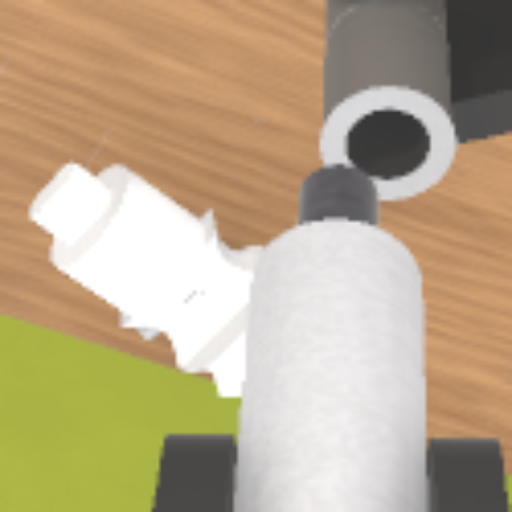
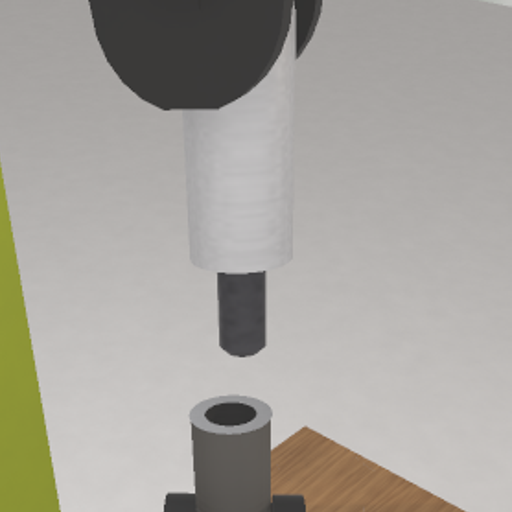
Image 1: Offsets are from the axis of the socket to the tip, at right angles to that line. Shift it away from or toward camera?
Away
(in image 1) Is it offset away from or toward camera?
Toward
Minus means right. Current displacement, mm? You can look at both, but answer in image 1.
4 mm
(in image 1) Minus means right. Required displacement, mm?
-4 mm
